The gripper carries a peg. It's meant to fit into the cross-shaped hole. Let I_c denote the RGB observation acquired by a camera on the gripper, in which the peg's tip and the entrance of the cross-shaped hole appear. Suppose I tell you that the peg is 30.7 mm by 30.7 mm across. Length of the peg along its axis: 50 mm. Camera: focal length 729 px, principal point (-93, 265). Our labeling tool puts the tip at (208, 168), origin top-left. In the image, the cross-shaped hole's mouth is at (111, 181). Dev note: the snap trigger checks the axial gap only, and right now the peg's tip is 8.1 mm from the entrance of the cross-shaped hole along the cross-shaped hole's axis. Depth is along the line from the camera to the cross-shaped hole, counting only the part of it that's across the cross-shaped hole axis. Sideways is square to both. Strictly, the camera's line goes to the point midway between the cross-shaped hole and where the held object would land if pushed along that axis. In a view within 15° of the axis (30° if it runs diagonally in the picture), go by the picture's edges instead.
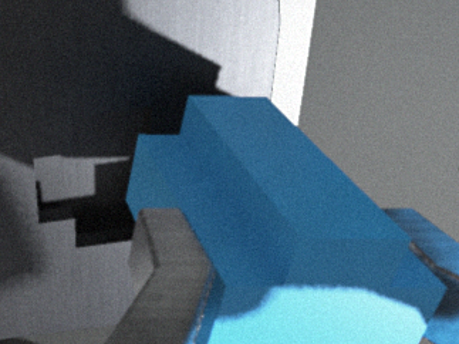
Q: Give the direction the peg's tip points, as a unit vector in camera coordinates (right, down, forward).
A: [0.01, -0.57, 0.82]
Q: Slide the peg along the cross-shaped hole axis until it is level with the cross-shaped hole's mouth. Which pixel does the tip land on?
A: (195, 150)
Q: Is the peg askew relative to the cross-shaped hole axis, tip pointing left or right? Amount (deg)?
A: right, 0.5°
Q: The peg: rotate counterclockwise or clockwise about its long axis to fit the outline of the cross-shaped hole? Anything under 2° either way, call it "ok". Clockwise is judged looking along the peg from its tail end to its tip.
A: counterclockwise
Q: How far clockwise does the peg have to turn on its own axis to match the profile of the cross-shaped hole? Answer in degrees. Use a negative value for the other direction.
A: -9.6
